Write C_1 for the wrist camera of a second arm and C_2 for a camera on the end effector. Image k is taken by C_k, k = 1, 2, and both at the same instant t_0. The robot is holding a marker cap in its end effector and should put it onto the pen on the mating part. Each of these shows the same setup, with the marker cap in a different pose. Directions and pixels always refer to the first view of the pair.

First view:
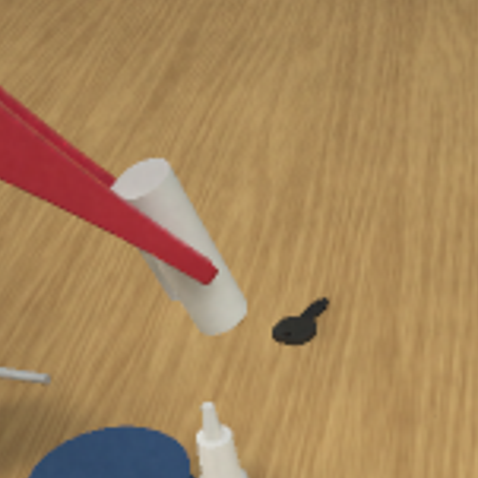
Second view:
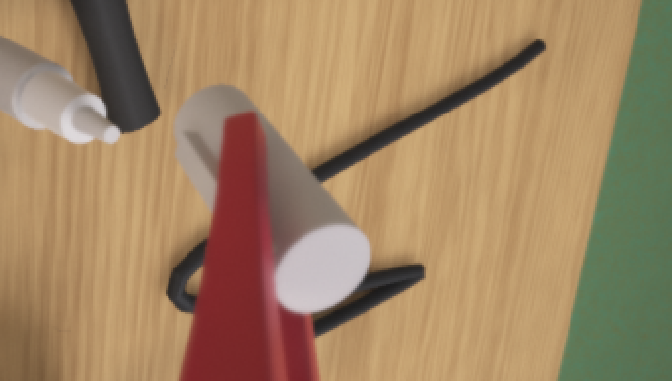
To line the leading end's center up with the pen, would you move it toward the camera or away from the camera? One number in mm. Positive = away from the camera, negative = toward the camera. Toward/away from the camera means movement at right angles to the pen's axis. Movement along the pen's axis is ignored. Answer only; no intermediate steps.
-6.0

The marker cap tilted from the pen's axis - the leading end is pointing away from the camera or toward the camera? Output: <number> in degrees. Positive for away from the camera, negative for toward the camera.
+6
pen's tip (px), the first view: [207, 405]

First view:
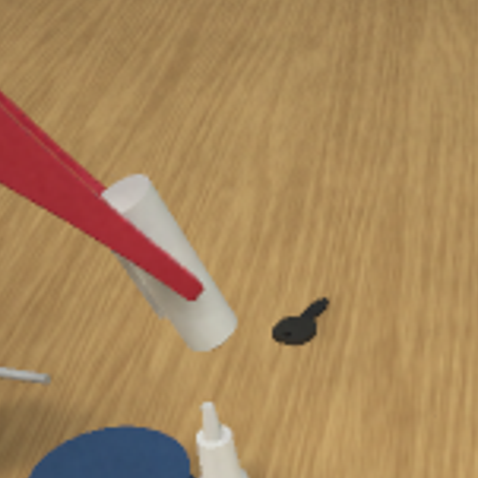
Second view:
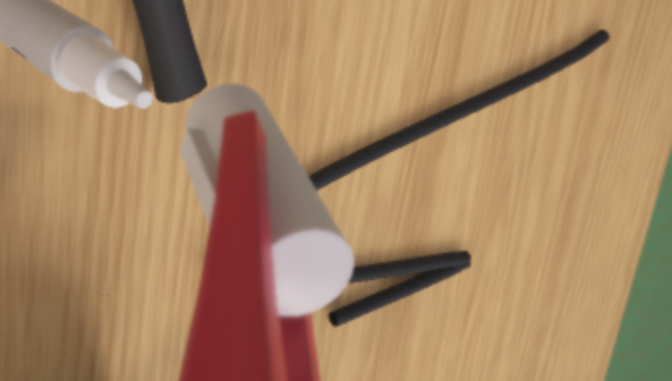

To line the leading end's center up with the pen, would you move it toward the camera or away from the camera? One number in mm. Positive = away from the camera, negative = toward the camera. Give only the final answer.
-1.5

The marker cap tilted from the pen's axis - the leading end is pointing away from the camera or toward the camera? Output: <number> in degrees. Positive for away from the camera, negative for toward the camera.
+4
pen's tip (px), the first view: [207, 405]
